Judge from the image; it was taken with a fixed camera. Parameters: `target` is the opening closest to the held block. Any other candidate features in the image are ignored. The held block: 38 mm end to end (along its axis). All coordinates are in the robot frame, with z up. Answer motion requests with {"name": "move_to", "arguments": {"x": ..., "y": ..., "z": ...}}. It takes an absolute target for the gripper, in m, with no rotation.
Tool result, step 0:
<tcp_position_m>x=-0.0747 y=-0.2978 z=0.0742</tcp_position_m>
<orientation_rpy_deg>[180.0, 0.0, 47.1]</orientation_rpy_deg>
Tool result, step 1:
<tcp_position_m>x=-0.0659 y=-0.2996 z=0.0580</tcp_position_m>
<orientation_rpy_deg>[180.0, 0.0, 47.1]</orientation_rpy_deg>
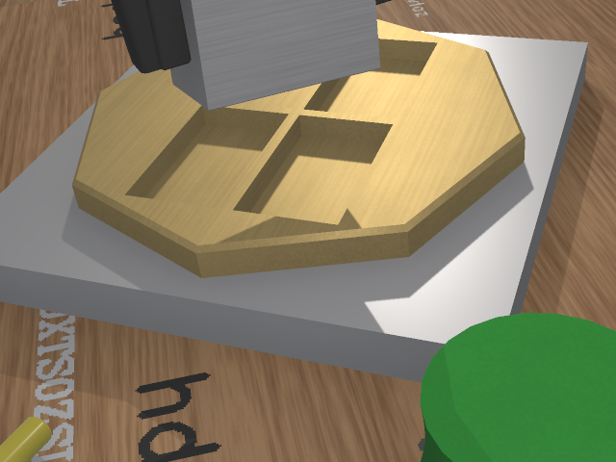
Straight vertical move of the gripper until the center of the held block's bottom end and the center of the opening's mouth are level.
{"name": "move_to", "arguments": {"x": -0.0659, "y": -0.2996, "z": 0.0340}}
